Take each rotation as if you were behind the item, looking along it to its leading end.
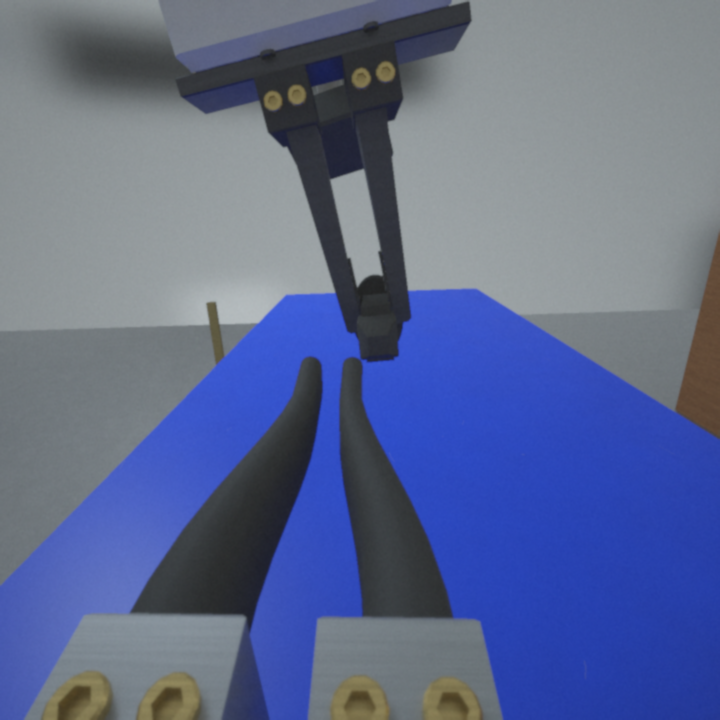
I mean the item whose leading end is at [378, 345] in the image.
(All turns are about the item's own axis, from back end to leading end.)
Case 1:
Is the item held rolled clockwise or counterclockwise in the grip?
counterclockwise

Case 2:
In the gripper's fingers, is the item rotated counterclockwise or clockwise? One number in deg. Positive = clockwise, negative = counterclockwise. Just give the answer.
-7
